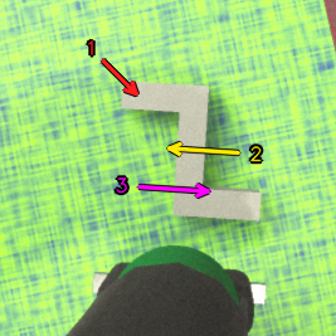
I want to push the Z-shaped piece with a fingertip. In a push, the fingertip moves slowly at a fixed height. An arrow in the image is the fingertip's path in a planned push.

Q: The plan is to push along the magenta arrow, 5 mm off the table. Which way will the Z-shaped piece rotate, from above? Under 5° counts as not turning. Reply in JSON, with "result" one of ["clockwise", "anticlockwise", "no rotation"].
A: {"result": "anticlockwise"}
